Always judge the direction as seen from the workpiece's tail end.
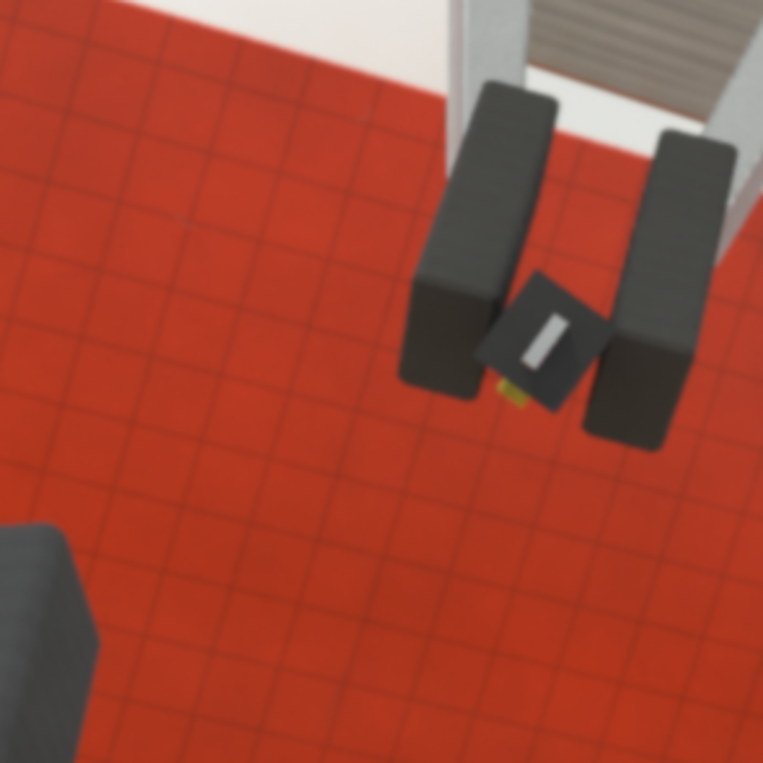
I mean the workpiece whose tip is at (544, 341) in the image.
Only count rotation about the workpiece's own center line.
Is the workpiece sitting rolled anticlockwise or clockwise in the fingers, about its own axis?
Anticlockwise
